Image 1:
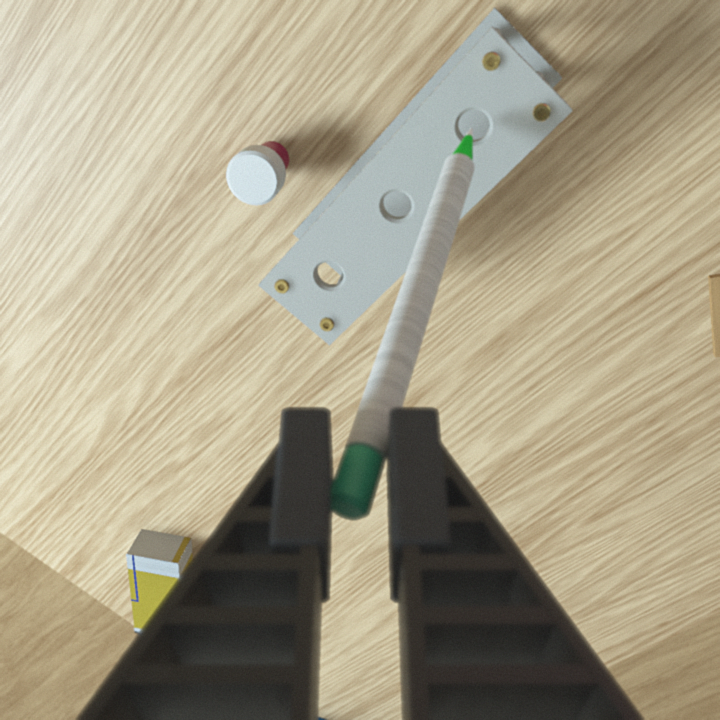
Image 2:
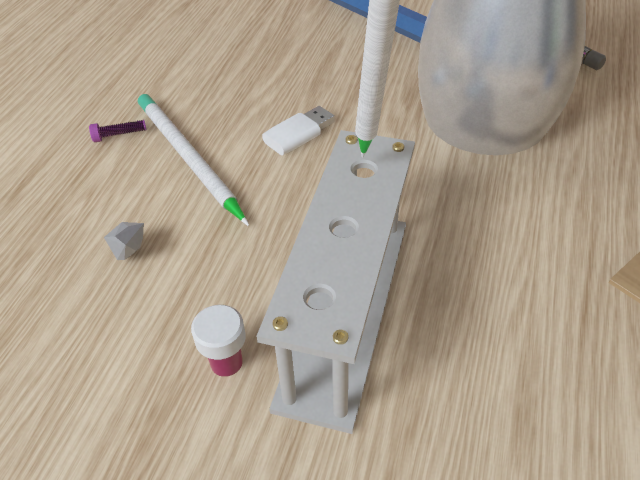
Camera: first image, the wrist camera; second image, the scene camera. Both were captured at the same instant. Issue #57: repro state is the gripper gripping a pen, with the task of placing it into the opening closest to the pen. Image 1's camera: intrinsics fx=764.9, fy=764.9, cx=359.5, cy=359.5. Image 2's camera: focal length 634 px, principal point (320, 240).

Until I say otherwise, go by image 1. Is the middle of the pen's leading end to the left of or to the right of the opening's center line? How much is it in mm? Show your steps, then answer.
Leading end at (471, 129), opening at (473, 126)
Gap along the axis ≈ 5.4 mm
Pushed straight in, it lands at (472, 124)
Its miss has a component of 1.4 px to the left
Scale that way ≈ 3.83 px/mm
Offset = 1.4 / 3.83 = 0.4 mm
So: Left, 0.4 mm
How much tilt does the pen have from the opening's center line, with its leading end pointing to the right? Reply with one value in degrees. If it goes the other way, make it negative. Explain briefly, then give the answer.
Leading end at (471, 129)
50 mm back along its center line: (430, 255)
If it were straight, that would be at (461, 189)
The difference has a component of 27.8 px to the left
At about 4.81 px/mm, that's 27.8 / 4.81 = 5.8 mm
Its back end leans asin(5.8 / 50) = 7° that way, so its leading end points to the right
So: 7
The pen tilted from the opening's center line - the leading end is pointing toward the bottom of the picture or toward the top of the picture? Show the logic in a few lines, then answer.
Leading end at (471, 129)
50 mm back along its center line: (430, 255)
If it were straight, that would be at (461, 189)
The difference has a component of 72.4 px toward the bottom of the picture
At about 4.57 px/mm, that's 72.4 / 4.57 = 15.8 mm
Its back end leans asin(15.8 / 50) = 18° that way, so its leading end points toward the top of the picture
So: Up
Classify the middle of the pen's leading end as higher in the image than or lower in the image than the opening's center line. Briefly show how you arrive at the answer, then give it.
Leading end at (471, 129), opening at (473, 126)
Gap along the axis ≈ 5.4 mm
Pushed straight in, it lands at (472, 124)
Its miss has a component of 2.4 px toward the top of the picture
Scale that way ≈ 3.88 px/mm
Offset = 2.4 / 3.88 = 0.6 mm
So: Higher
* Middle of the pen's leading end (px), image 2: (362, 156)
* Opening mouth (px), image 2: (364, 168)
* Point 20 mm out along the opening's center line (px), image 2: (365, 124)
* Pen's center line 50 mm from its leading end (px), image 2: (375, 68)
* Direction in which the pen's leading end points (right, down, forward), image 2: [-0.01, 0.39, 0.92]
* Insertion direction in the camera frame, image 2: [0.02, 0.67, 0.74]
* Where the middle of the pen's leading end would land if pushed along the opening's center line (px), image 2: (362, 167)
